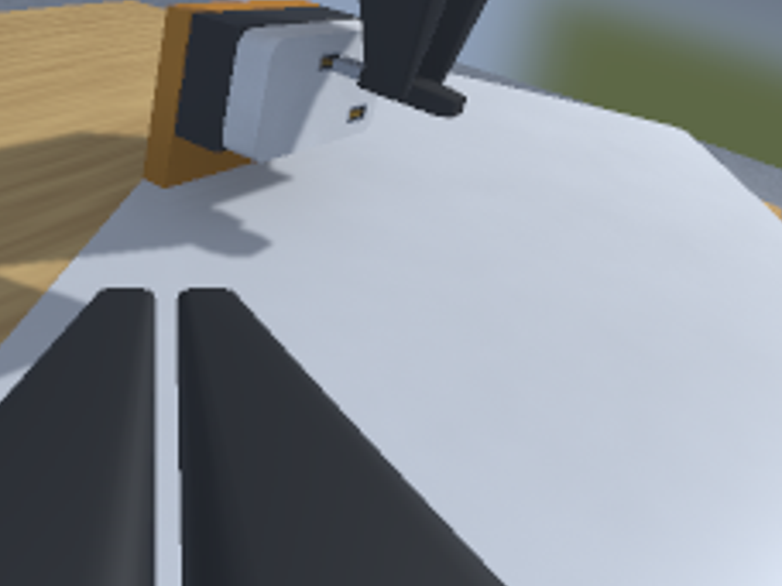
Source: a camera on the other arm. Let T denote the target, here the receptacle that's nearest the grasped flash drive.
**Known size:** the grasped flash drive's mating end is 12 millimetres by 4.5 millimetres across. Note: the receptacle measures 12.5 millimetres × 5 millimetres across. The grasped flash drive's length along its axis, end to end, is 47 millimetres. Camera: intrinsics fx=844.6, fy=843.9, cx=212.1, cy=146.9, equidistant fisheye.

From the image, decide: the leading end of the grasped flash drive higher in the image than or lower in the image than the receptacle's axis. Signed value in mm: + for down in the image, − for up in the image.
-0.5
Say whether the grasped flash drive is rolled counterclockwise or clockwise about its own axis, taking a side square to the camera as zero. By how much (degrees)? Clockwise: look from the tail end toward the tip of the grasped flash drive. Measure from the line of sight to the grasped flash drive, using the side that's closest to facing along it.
Can't tell exactly from this view: probably between 24° clockwise and 25° counterclockwise. A closer look or another angle would help.
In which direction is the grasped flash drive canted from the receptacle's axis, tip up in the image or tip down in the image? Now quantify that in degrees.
Up, 1°
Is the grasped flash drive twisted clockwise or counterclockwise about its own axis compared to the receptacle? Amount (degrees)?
Can't tell exactly from this view: probably between 21° clockwise and 27° counterclockwise. I'd look again from closer, or from another side.
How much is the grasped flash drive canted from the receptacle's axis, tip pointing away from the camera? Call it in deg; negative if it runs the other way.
-7
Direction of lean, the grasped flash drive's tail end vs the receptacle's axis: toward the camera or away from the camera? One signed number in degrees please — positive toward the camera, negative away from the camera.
-7
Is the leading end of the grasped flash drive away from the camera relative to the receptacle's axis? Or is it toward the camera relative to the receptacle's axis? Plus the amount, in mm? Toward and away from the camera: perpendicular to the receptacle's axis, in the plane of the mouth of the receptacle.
Unclear from this view: probably between 3.0 mm toward and 8.0 mm away. I'd look again from closer, or from another side.
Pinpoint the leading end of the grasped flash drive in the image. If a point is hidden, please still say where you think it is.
(338, 63)
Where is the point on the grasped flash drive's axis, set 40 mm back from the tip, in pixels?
(440, 100)
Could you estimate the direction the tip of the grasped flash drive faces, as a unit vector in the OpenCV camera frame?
[-0.82, -0.35, 0.45]
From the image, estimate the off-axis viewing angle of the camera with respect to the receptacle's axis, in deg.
61°
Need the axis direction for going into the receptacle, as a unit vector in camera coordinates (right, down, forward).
[-0.76, -0.32, 0.56]
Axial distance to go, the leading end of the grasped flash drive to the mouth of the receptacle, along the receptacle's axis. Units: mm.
3.5 mm
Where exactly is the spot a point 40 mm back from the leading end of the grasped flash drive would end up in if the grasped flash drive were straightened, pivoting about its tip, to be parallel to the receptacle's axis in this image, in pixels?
(436, 96)
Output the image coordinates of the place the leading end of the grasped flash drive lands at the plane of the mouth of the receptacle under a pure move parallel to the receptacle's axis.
(330, 60)
